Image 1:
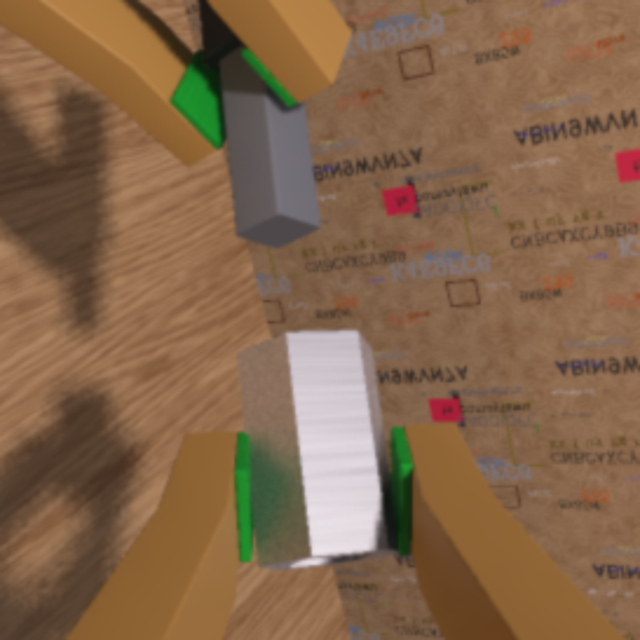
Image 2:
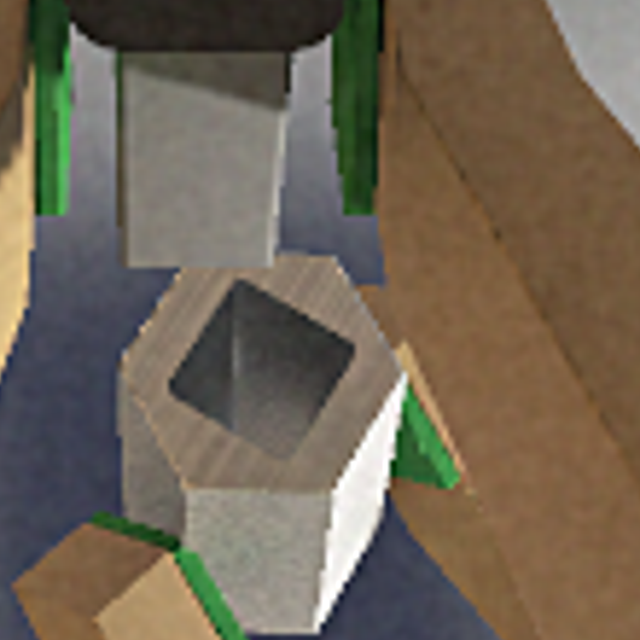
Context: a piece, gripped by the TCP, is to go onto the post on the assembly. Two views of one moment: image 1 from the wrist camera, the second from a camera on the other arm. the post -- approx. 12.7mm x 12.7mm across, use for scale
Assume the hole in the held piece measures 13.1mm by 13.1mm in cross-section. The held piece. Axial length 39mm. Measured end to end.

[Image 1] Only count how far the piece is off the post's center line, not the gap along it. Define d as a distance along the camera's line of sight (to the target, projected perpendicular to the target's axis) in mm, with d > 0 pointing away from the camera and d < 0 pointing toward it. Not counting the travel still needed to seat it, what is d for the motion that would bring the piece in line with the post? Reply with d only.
6.9
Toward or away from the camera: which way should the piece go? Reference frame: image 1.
Away from the camera
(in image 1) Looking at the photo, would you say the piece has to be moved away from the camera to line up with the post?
Yes
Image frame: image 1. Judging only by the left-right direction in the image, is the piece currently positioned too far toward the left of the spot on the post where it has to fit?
No
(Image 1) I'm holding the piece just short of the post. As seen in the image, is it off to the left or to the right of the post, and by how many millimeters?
To the right, 2.6 mm
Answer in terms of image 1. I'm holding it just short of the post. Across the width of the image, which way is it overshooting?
To the right.
